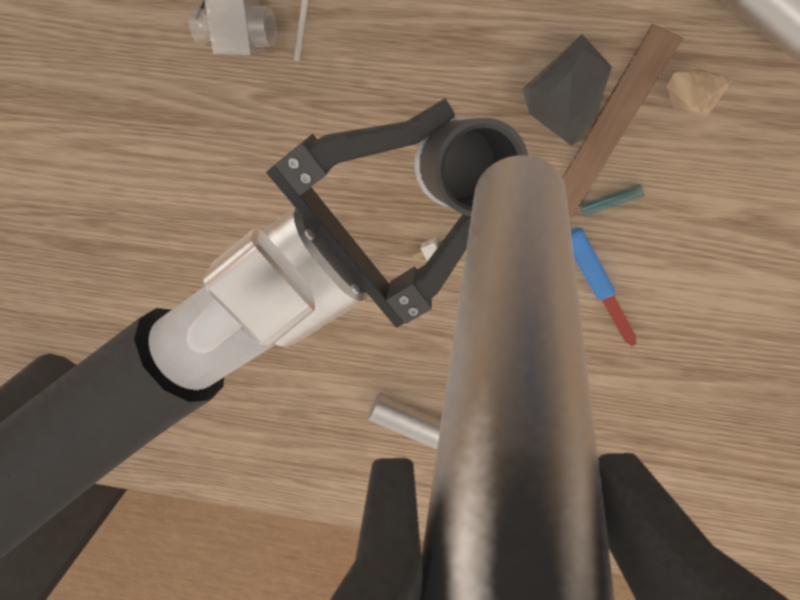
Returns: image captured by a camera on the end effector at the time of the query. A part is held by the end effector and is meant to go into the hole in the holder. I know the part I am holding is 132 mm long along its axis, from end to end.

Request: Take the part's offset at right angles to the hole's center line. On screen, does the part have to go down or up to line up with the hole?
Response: Up
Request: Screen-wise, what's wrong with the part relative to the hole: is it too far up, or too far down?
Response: It's too far down on the screen.
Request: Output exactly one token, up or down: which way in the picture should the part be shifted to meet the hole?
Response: up
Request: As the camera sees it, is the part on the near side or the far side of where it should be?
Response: the far side
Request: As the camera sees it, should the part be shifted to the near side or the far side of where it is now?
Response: the near side
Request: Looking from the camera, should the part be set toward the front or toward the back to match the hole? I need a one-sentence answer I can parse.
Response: It should be set toward the front.
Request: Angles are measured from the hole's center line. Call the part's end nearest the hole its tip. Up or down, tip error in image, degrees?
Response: Up 27°
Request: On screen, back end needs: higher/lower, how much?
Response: Higher, 27°
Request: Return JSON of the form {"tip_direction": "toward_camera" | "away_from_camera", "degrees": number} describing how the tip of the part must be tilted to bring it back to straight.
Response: {"tip_direction": "toward_camera", "degrees": 13}
